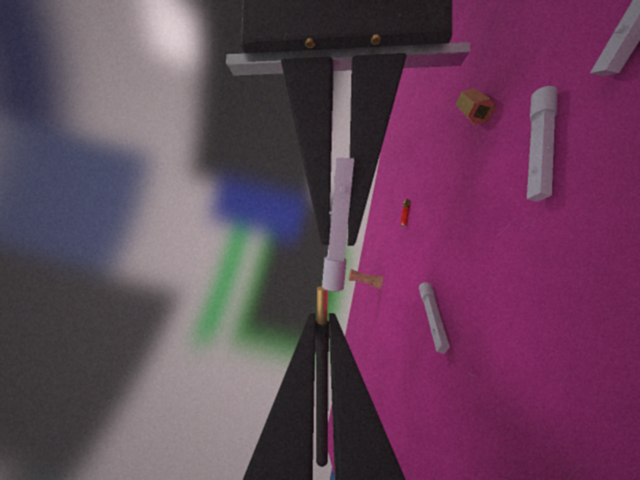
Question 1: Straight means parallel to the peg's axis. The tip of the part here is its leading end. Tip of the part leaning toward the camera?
Yes
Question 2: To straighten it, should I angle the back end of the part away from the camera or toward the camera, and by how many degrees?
Toward the camera, 5 degrees
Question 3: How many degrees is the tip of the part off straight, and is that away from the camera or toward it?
5°, toward the camera
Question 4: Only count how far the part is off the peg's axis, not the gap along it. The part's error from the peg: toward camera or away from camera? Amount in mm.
Toward camera, 10.7 mm.
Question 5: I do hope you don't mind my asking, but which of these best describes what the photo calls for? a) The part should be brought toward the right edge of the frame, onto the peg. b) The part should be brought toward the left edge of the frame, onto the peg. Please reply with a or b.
b
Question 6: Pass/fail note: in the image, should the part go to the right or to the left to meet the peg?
To the left
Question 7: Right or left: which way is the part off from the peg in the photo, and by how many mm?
Right, 6.1 mm
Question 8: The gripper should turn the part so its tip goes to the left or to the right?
So the tip goes to the right.
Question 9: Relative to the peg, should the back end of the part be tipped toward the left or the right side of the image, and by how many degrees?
Toward the left side, 5 degrees
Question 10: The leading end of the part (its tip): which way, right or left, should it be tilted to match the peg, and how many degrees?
Right, 5°
